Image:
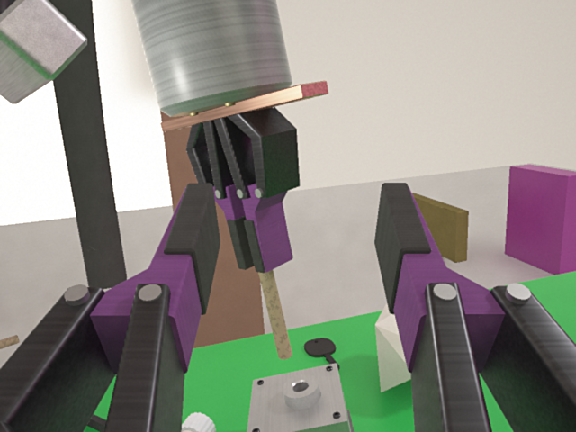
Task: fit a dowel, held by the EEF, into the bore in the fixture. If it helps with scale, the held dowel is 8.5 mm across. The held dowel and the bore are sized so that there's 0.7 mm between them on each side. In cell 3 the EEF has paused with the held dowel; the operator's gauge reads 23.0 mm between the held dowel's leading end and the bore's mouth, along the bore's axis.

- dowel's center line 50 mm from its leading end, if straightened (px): (266,279)
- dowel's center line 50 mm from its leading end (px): (267,278)
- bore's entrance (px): (300,385)

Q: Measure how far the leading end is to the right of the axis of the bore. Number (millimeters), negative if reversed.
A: -4.4

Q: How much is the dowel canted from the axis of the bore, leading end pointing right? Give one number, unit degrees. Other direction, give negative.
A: -1
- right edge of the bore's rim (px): (308,383)
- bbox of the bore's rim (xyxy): [292, 380, 308, 390]

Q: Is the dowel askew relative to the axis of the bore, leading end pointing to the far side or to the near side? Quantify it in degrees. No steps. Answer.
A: near side, 2°

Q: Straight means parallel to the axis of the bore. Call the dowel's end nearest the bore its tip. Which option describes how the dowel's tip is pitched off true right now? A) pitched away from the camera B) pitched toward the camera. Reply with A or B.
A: B
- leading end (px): (285,356)
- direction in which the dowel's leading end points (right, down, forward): [0.20, 0.96, 0.22]
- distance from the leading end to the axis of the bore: 4.6 mm
